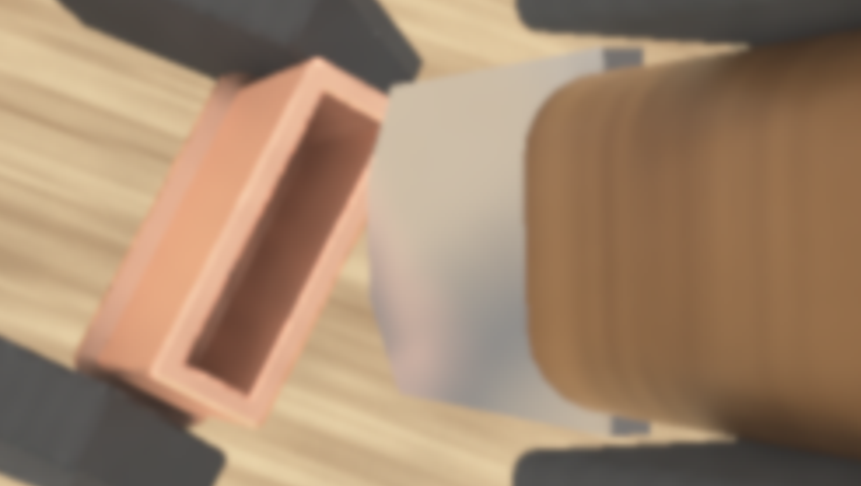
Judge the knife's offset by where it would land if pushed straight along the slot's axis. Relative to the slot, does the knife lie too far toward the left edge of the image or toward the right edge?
It lies too far toward the right edge.

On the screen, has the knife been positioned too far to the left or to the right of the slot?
It has been positioned too far to the right.

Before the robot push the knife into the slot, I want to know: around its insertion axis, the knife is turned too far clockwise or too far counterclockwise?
Too far counterclockwise

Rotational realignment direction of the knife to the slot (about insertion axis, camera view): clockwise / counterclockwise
clockwise

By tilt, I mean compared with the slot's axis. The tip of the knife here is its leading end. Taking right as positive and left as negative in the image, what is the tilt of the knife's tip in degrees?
-2.2°

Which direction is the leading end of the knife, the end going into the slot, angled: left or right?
left
